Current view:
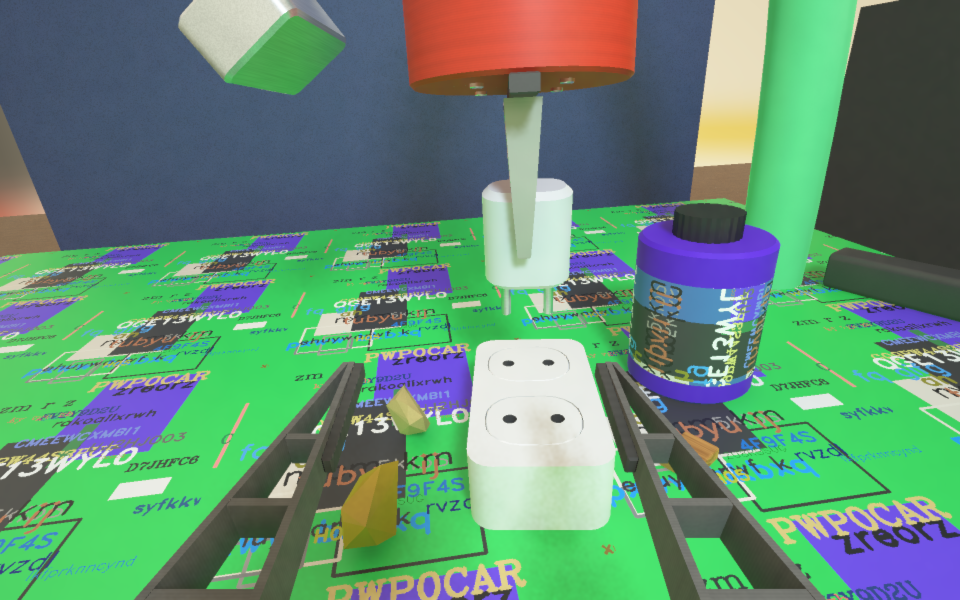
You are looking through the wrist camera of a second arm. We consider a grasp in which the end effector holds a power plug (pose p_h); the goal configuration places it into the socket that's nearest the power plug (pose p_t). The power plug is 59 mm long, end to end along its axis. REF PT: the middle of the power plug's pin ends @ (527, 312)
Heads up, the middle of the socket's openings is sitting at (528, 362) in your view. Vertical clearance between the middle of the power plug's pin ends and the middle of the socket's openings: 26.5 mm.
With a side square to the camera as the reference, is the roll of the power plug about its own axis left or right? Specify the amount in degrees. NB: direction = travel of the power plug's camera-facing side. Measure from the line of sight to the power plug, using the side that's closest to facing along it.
3° right
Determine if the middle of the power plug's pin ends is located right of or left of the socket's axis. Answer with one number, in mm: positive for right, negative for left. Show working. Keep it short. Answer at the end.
Bottom at (527, 312), socket at (528, 362)
Gap along the axis ≈ 26.5 mm
Pushed straight in, it lands at (527, 362)
Its miss has a component of 0.8 px left
Scale that way ≈ 2.1 px/mm
Offset = 0.8 / 2.1 = 0.4 mm
Answer: -0.4
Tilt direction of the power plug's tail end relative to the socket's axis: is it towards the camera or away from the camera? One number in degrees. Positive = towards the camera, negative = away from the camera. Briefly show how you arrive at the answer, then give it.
If it were straight, the power plug would be seen about 65° from end-on
It's seen about 59° from end-on
Its tail end leans 65 - 59 = 6° towards the camera, so its bottom points away from the camera
Answer: 6
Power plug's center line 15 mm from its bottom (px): (527, 283)
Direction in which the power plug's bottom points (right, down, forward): [0.05, 0.87, 0.50]
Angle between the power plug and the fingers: 11°
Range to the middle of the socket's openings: 23.5 cm
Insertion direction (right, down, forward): [0.05, 0.91, 0.40]
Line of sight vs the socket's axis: 59°
